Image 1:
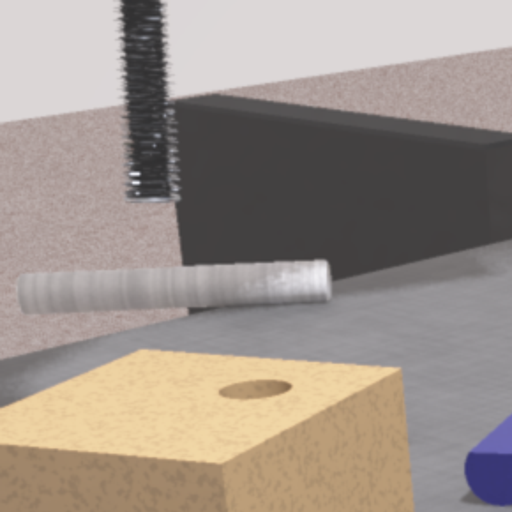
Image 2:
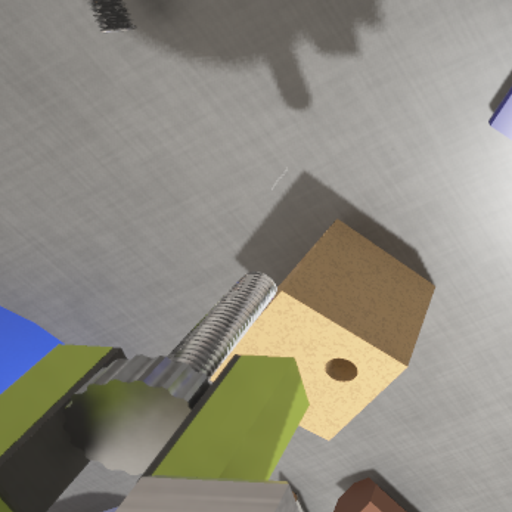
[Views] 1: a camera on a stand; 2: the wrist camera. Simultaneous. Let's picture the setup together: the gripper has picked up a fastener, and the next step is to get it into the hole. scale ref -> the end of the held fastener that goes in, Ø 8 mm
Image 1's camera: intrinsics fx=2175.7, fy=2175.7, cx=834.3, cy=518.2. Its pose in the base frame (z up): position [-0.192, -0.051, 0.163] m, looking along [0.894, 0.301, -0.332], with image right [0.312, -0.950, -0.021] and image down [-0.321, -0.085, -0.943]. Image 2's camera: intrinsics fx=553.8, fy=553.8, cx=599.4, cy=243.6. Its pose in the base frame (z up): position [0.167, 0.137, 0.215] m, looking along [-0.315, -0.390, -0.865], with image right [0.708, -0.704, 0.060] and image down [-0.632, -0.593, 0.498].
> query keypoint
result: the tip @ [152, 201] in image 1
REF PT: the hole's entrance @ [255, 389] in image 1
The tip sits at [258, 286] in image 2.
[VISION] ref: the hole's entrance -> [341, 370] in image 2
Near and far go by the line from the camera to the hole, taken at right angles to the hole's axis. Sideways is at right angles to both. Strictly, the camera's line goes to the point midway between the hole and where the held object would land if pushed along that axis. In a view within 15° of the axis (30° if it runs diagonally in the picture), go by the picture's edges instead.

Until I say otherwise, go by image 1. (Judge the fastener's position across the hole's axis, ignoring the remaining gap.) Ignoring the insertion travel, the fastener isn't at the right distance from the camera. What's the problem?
It's too far from the camera.

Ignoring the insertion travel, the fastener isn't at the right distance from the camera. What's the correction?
Bring it closer to the camera.

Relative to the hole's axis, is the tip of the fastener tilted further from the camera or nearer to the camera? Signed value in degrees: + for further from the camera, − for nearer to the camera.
-6

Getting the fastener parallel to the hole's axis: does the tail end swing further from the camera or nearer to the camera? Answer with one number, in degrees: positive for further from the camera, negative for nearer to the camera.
-6

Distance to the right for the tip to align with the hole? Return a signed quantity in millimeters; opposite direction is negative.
10.4

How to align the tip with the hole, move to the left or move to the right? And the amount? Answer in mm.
Right, 10.4 mm

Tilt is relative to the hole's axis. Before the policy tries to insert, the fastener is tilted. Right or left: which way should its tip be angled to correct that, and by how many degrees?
Right, 4 degrees

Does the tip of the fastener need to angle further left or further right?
Further right
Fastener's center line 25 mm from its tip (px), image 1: [142, 19]
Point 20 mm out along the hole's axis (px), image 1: [238, 235]
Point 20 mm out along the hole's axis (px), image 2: [315, 423]
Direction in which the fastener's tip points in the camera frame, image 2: [-0.14, -0.41, 0.90]
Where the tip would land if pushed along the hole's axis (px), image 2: [291, 247]
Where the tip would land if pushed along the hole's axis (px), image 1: [167, 323]

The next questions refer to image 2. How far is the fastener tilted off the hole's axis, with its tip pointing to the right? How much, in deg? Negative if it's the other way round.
-1

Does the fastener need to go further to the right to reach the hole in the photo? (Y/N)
Y
